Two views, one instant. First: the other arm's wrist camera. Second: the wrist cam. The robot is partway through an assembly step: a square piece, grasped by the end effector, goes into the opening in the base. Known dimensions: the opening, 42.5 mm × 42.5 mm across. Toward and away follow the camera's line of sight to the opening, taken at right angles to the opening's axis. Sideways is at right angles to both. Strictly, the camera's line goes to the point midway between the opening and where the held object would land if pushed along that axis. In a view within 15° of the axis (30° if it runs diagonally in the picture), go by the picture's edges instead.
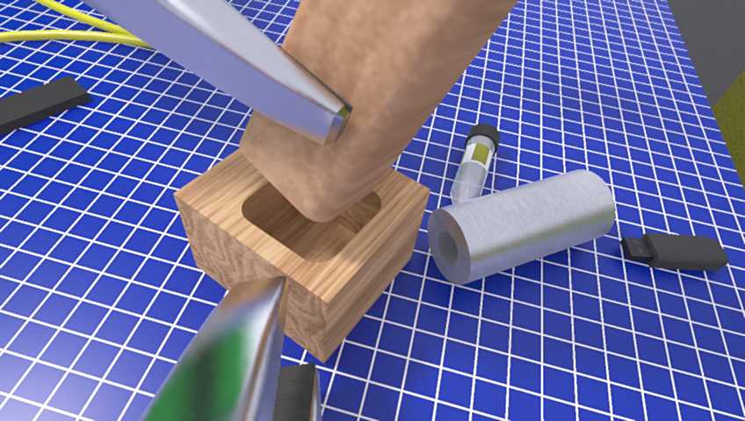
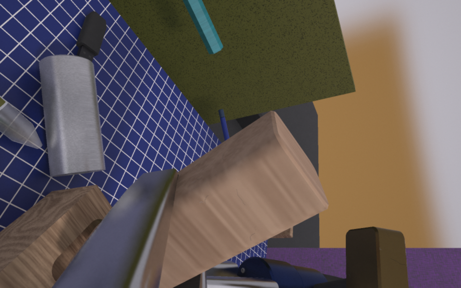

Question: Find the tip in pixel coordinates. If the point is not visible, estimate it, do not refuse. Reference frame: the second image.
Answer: [109, 266]
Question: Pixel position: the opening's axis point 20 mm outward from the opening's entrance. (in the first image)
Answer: [313, 167]
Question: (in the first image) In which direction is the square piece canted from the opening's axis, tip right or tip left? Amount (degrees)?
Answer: Left, 23.3°
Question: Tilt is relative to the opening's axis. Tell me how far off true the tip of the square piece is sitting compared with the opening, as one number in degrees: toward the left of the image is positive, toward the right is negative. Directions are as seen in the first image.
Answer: 23.3°
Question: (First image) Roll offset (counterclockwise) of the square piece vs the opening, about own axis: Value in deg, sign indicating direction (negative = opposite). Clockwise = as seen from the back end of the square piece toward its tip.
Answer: -1.4
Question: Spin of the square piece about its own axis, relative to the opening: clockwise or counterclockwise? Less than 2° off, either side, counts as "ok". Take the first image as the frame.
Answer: ok
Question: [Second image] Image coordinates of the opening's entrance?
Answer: [95, 263]
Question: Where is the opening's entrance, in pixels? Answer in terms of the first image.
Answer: [313, 205]
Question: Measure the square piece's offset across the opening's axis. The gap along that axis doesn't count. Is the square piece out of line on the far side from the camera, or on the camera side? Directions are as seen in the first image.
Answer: On the far side from the camera, 3.4 mm.
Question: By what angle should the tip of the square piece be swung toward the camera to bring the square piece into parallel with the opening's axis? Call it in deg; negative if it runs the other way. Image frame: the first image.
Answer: -1.2
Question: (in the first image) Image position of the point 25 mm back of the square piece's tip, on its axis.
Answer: [341, 115]
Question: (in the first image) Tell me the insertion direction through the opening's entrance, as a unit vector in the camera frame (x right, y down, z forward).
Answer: [-0.09, 0.65, 0.76]
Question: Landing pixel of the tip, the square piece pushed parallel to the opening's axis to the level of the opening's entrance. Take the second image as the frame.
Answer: [90, 265]
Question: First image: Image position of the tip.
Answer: [310, 167]
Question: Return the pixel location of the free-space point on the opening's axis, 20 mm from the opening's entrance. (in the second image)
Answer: [117, 264]
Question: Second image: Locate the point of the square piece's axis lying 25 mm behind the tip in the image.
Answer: [140, 248]
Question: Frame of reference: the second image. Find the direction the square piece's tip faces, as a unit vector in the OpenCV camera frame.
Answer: [-0.80, 0.52, 0.29]
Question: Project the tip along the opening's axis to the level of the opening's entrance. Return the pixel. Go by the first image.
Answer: [310, 198]
